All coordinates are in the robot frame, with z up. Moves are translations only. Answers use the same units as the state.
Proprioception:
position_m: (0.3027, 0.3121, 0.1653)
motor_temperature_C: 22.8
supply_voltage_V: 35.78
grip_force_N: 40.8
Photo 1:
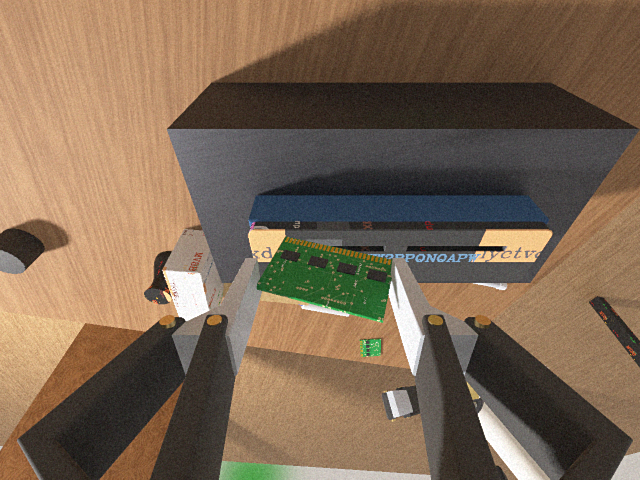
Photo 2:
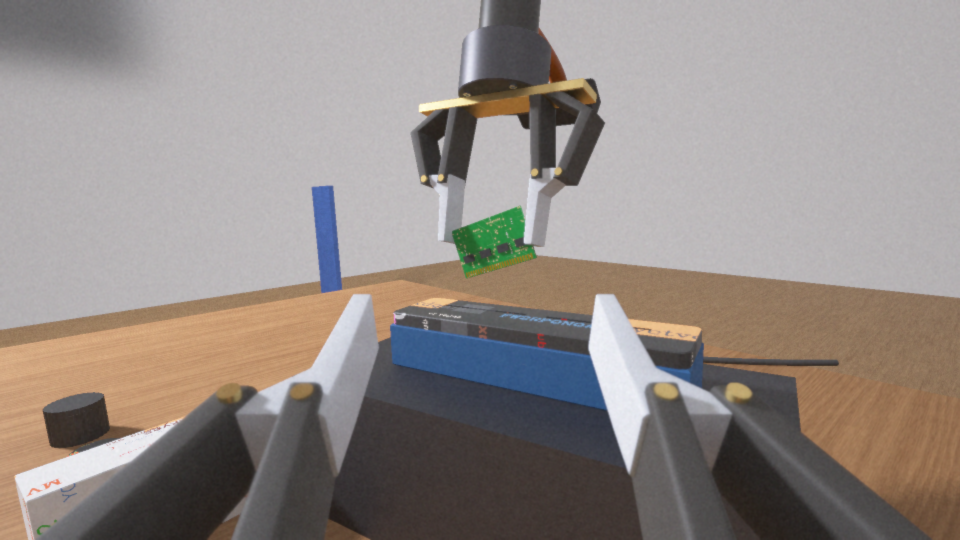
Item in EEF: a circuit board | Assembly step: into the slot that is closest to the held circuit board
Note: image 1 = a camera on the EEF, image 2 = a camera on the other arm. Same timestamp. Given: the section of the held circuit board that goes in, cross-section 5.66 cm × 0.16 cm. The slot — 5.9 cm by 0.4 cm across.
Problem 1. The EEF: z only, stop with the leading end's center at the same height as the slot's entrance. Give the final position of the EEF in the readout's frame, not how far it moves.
(0.3027, 0.3121, 0.1428)
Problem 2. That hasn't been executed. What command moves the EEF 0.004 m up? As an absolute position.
(0.3027, 0.3121, 0.1693)
